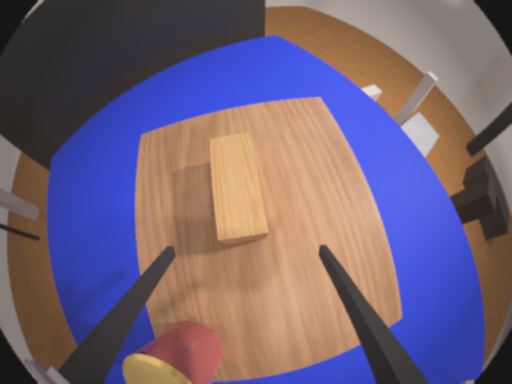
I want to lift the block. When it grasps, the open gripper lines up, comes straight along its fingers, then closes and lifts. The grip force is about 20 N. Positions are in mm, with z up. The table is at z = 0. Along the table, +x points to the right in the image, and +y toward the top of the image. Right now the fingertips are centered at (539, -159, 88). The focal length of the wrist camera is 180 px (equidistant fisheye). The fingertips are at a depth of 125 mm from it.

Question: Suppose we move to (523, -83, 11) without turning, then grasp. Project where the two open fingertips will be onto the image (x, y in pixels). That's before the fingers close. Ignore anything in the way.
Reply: (195, 193) and (281, 191)

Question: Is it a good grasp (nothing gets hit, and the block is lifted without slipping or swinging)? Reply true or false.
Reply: true

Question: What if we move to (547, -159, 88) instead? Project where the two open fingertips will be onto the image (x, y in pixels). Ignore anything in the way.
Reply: (183, 251) and (327, 248)

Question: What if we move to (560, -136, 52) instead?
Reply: (213, 230) and (325, 227)
